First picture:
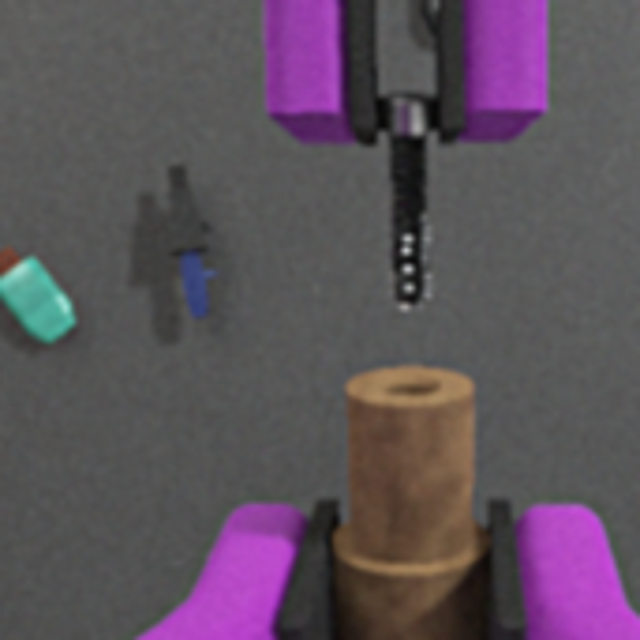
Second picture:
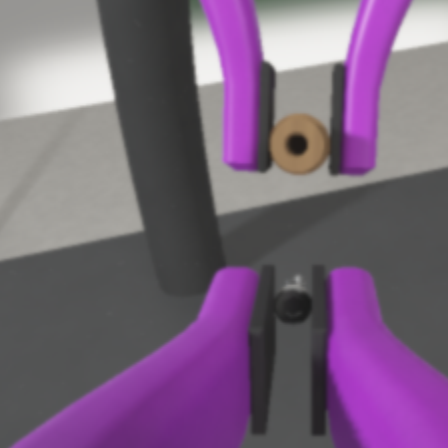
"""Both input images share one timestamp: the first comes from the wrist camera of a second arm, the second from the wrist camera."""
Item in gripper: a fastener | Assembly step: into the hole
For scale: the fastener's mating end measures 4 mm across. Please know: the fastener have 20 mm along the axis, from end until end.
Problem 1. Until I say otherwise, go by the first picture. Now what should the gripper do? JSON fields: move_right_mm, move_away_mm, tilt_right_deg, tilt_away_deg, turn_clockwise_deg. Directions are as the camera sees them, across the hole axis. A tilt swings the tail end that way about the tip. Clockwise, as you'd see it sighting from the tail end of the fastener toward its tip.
{"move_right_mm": -0.1, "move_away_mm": -27.0, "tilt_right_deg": 0, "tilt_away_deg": 4, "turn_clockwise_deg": 0}
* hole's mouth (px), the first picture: (409, 385)
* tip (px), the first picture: (410, 302)
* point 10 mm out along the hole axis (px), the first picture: (408, 260)
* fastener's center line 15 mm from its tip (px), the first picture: (407, 153)
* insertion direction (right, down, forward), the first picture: [0.00, 0.95, 0.30]
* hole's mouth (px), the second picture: (297, 145)
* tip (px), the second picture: (296, 285)
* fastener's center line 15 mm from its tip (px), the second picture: (294, 300)
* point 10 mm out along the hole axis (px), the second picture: (295, 145)
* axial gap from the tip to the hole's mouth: 0.3 mm
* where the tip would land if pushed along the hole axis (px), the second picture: (296, 284)
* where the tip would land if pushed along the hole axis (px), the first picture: (410, 305)
